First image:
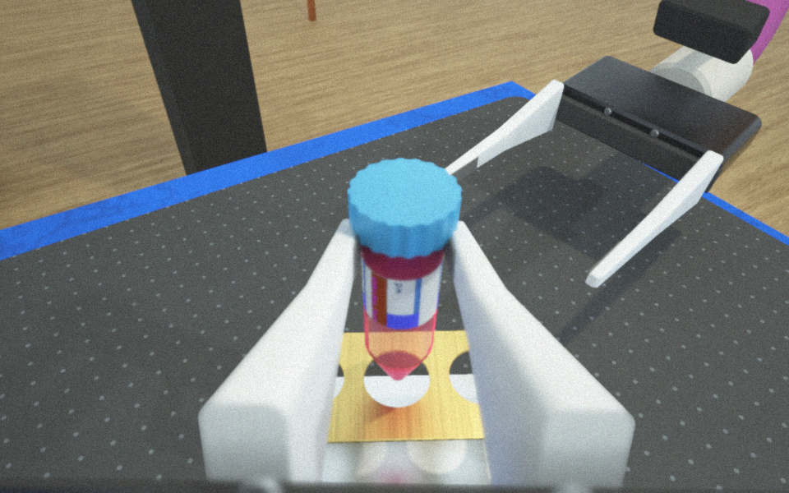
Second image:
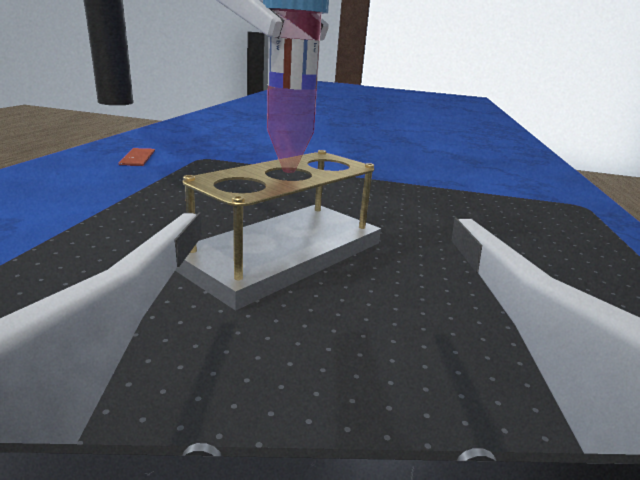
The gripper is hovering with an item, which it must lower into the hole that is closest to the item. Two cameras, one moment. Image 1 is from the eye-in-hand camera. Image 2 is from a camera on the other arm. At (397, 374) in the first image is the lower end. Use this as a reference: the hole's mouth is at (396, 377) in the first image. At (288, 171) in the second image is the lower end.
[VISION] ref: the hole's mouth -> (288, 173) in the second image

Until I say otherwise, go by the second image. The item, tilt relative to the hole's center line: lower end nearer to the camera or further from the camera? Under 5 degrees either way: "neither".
neither
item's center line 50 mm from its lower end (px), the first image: (400, 299)
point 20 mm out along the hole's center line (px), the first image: (397, 350)
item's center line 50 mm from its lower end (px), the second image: (292, 86)
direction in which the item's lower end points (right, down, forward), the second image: [-0.07, 0.91, 0.41]
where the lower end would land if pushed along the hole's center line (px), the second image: (288, 174)
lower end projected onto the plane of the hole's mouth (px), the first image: (397, 376)

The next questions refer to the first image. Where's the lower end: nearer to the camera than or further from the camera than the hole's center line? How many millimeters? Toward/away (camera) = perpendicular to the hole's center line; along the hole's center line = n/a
further, 0.5 mm
